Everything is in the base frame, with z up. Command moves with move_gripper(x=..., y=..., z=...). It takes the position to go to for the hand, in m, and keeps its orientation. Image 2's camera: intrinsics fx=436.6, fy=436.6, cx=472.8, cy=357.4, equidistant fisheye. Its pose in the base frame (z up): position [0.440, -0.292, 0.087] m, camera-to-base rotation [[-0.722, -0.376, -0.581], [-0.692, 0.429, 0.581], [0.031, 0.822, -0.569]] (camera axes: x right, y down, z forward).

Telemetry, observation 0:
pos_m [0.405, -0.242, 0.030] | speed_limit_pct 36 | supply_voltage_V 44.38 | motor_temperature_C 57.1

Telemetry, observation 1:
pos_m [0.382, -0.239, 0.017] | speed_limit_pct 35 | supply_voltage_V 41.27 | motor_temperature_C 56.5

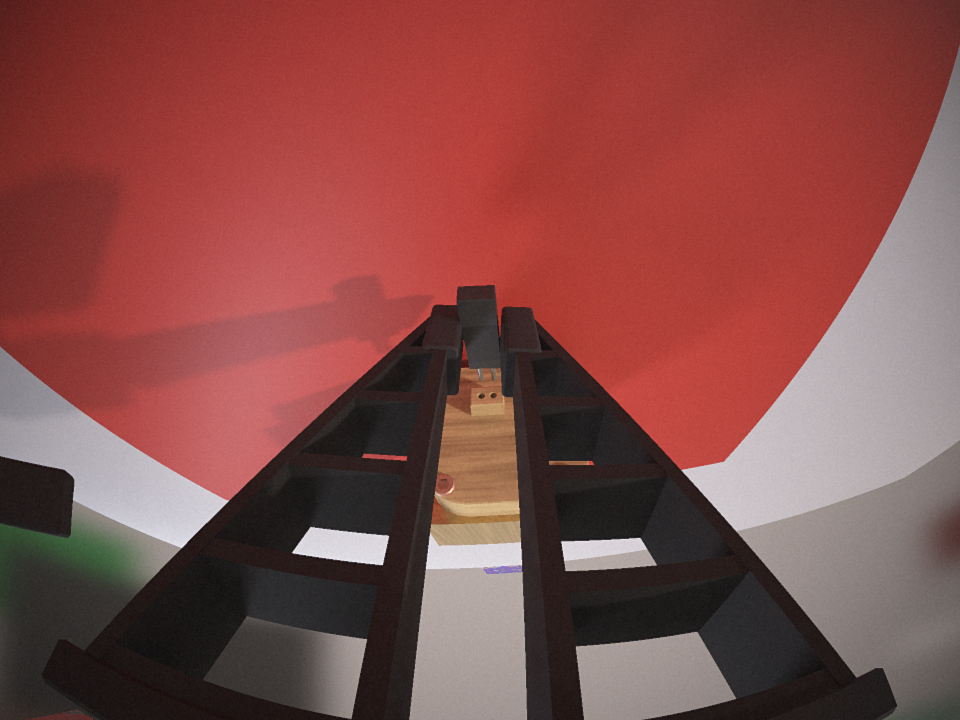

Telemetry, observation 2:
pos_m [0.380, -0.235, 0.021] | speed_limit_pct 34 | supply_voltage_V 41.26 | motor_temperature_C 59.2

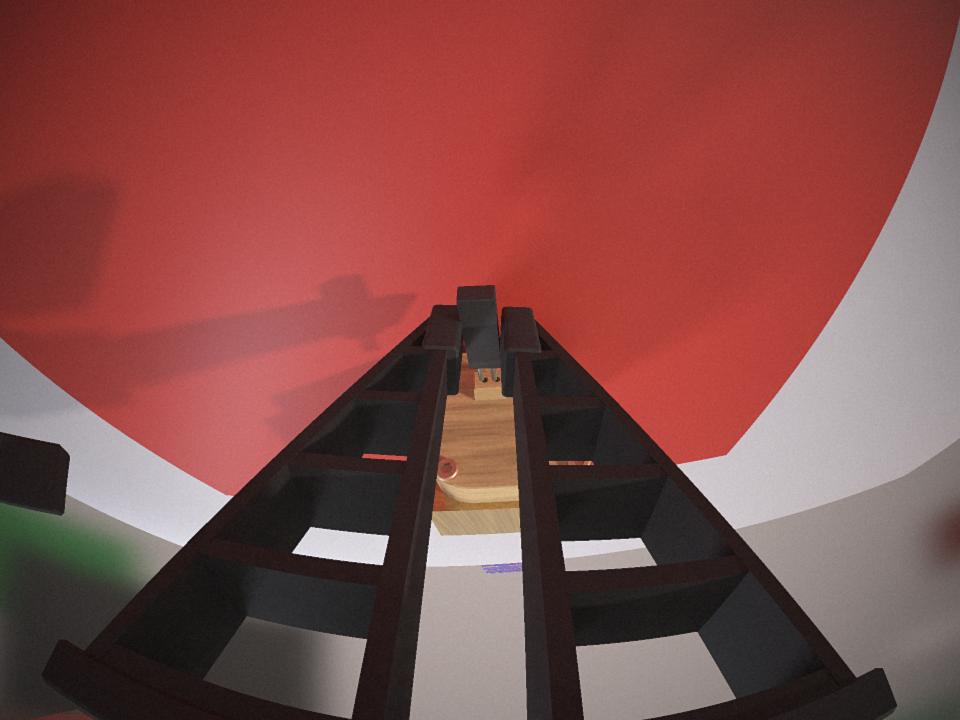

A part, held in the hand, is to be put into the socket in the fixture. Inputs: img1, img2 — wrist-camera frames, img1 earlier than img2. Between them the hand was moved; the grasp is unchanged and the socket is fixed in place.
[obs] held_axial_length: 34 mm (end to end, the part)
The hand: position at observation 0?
[0.405, -0.242, 0.030]

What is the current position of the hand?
[0.380, -0.235, 0.021]

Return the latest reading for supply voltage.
41.26 V
